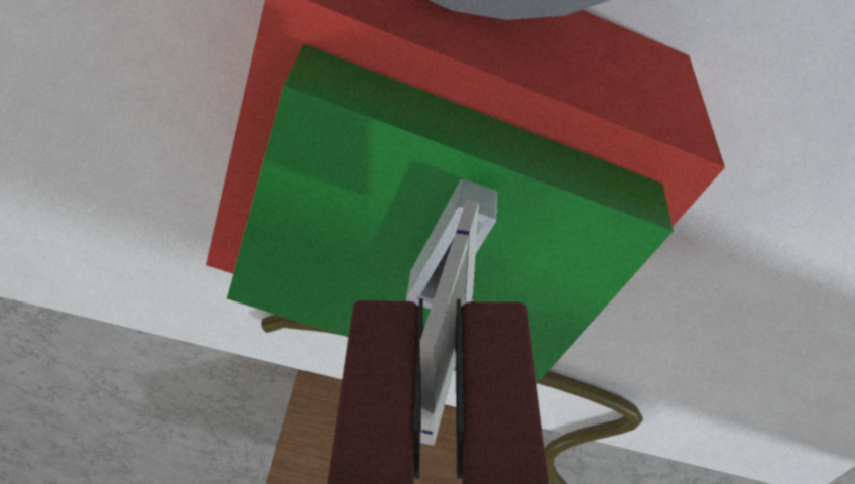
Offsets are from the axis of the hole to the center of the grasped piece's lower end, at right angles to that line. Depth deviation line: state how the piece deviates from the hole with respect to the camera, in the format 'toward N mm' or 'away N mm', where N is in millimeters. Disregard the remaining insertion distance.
toward 13 mm
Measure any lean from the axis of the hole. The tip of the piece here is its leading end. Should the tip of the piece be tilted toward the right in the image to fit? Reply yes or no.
no
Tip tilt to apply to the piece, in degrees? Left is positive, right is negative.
+8°
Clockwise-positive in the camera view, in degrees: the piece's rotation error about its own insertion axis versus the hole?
-21°
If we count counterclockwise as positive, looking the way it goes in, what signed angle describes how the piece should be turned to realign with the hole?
-21°
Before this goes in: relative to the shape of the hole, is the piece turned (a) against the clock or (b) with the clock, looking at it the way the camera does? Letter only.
a
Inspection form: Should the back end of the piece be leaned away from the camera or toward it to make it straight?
The back end should be leaned 3° away from the camera.
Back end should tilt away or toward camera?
away
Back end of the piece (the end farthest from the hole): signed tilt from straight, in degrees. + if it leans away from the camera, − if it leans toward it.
-3°
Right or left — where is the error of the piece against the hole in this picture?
Right
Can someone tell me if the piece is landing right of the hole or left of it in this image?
It's landing right of it.
